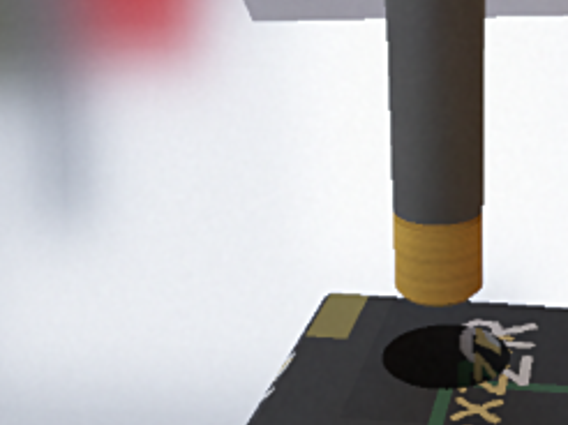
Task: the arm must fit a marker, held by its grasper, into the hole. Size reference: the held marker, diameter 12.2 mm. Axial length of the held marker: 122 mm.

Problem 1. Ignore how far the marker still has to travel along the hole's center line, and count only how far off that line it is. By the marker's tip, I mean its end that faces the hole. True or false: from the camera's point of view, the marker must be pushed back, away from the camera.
False
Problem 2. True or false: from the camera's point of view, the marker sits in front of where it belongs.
False
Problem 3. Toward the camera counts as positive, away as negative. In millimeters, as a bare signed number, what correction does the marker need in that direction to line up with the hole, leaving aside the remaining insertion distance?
5.3
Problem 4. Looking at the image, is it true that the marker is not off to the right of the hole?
Yes
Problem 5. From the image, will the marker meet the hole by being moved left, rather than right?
No
